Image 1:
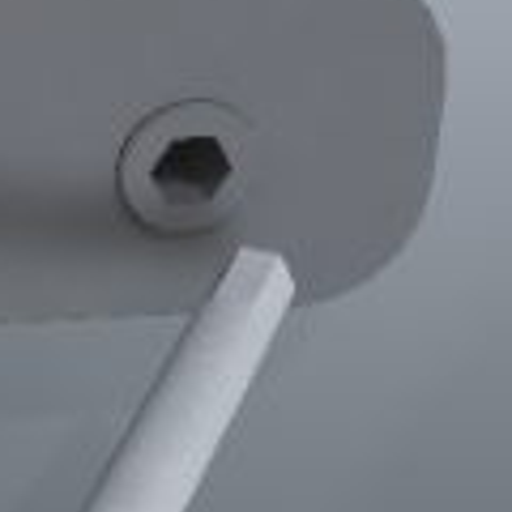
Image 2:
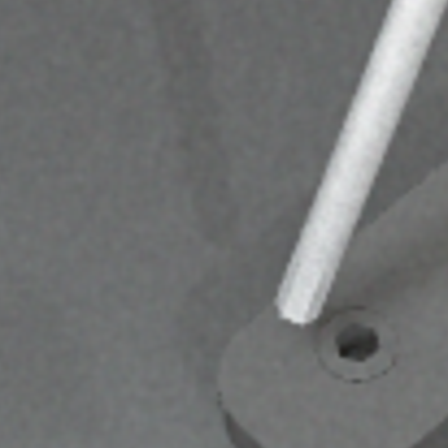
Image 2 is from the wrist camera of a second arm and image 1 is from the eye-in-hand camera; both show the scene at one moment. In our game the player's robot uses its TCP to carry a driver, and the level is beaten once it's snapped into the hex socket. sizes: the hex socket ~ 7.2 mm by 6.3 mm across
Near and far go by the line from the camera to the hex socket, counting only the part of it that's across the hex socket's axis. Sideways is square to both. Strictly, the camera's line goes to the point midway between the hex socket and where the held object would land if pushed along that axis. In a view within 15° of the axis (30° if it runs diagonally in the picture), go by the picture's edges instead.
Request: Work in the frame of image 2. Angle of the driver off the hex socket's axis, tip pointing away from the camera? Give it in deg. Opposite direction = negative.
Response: -19
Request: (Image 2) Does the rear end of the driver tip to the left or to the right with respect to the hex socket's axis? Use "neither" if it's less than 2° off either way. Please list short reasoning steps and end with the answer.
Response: Tip at (295, 311)
50 mm back along its center line: (412, 18)
If it were straight, that would be at (267, 94)
The difference has a component of 154.2 px to the right
At about 7.93 px/mm, that's 154.2 / 7.93 = 19.4 mm
Its rear end leans asin(19.4 / 50) = 23° that way, so its tip points to the left
So: Right
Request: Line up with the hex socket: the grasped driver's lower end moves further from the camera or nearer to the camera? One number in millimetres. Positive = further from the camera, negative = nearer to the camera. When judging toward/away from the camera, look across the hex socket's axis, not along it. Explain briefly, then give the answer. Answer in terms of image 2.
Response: Image 2: tip at (295, 311), hex socket at (357, 342)
Image 1: tip at (258, 278), hex socket at (191, 170)
Let g be the gap along the axis, d the offset away from image 2's camera, and s the offset to the right in image 2
s ≈ -8.6 mm
In image 2 it looks 5.1 mm out along the axis: 0.52 g + 0.86 d + 0.02 s = 5.1
In image 1 it looks 0.5 mm across the axis (right is positive): -0.93 d - 0.37 s = 0.5
Solving: g = 5.4 mm, d = 2.9 mm
So: -2.9
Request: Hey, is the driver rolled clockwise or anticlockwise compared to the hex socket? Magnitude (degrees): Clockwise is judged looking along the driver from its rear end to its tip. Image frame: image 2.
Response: 0°
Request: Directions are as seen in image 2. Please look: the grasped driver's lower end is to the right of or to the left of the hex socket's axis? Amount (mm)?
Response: Left, 8.6 mm
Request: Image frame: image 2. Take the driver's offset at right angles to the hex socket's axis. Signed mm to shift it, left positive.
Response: -8.6 mm
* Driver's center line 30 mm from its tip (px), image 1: (163, 453)
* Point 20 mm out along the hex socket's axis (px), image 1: (256, 286)
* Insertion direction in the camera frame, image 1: [-0.11, -0.50, 0.86]
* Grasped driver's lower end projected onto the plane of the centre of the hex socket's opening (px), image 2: (297, 331)
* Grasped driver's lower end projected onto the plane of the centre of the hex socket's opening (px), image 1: (240, 247)
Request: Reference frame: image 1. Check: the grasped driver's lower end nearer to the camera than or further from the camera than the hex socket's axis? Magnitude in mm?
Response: Further, 9.1 mm
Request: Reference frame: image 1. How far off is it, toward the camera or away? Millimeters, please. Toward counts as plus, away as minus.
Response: -9.1 mm
